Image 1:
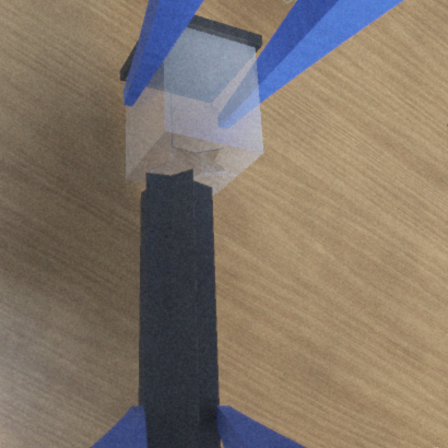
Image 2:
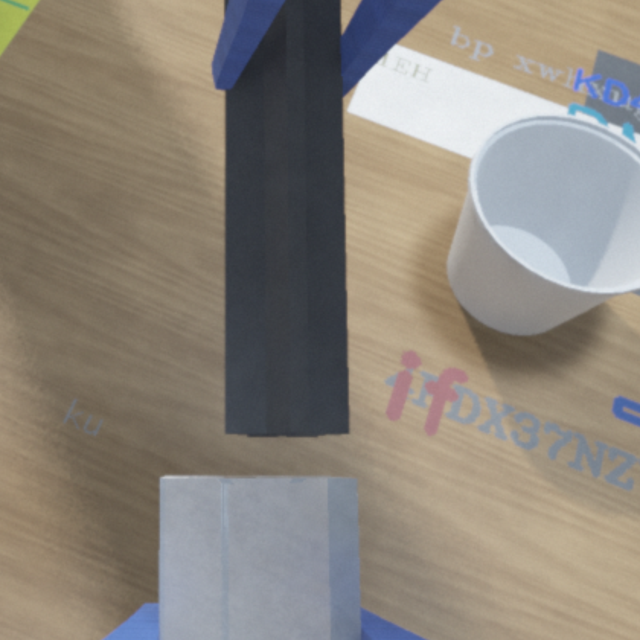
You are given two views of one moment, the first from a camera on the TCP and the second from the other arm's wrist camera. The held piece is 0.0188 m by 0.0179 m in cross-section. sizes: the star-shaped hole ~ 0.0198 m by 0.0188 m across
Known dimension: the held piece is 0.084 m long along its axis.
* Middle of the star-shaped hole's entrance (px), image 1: (192, 166)
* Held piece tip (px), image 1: (174, 184)
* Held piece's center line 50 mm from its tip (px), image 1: (176, 383)
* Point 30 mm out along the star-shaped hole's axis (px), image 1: (195, 275)
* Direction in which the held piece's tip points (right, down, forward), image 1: [0.00, -0.94, 0.35]
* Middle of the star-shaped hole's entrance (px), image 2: (251, 477)
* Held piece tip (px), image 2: (285, 435)
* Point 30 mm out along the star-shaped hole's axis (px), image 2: (249, 285)
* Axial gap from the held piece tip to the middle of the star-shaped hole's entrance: 6 mm
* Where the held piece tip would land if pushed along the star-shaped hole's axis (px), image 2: (286, 477)
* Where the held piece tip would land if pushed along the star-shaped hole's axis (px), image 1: (173, 162)
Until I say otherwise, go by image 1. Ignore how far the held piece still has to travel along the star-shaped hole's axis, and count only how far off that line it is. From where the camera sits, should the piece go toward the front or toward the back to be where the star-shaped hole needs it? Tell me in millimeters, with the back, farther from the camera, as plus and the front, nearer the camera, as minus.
+2 mm
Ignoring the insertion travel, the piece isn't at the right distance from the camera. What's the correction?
Move it farther from the camera.
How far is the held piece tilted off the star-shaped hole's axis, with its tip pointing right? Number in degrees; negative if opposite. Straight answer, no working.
1
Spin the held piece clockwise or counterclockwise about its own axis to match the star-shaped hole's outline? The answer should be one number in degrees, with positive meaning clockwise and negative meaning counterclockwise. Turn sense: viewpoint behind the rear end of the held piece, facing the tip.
16
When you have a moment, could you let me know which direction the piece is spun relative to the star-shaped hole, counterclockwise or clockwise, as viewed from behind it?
Counterclockwise
